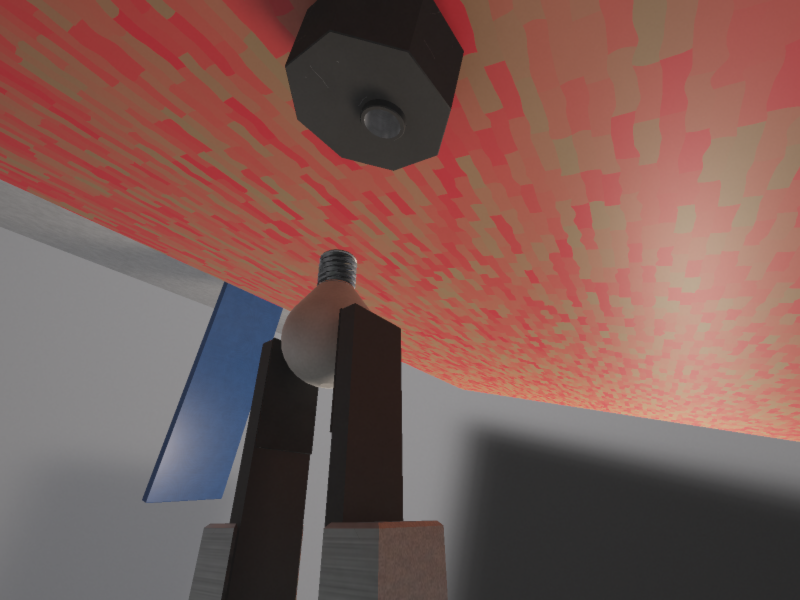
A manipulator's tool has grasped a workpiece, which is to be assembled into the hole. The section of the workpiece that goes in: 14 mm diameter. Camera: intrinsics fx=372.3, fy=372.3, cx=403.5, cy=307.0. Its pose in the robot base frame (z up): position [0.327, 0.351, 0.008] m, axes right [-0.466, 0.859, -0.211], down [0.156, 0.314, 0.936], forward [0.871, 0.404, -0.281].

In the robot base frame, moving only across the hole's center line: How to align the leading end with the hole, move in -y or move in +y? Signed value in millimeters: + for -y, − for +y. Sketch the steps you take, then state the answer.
Move right ≈ 1.8 mm, along [-0.23, 0.97, 0.00]
Move away from the camera ≈ -3.1 mm, along [0.97, 0.23, 0.00]
y: 1.8 × 0.97 + -3.1 × 0.23 = 1.0 mm
=> -1.0
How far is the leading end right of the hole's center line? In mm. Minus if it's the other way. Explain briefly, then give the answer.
Leading end at [338, 259], hole at [382, 124]
Gap along the axis ≈ 61.1 mm
Pushed straight in, it lands at [376, 128]
Its miss has a component of 4.4 px left
Scale that way ≈ 2.47 px/mm
Offset = 4.4 / 2.47 = 1.8 mm
=> -1.8
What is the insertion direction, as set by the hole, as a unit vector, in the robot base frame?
[0.00, 0.00, -1.00]
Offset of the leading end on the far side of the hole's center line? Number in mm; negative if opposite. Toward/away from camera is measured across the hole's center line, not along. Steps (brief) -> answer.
Leading end at [338, 259], hole at [382, 124]
Gap along the axis ≈ 61.1 mm
Pushed straight in, it lands at [376, 128]
Its miss has a component of 5.3 px away from the camera
Scale that way ≈ 1.71 px/mm
Offset = 5.3 / 1.71 = 3.1 mm
=> 3.1
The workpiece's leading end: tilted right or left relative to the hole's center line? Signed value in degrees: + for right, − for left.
-9
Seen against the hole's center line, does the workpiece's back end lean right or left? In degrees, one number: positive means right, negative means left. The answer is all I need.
9
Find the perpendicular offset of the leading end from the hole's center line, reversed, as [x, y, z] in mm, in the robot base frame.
[-3.4, 1.0, 0.0]
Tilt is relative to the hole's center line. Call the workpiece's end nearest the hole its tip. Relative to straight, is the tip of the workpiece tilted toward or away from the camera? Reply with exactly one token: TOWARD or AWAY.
AWAY
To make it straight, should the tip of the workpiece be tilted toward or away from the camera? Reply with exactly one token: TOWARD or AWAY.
TOWARD
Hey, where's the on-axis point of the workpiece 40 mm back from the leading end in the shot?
[329, 361]
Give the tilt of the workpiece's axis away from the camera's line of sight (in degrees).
54 deg
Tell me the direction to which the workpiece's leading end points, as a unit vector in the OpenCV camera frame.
[-0.01, -0.87, 0.49]
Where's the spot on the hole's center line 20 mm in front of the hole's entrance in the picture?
[370, 164]
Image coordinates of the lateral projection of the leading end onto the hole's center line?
[344, 258]
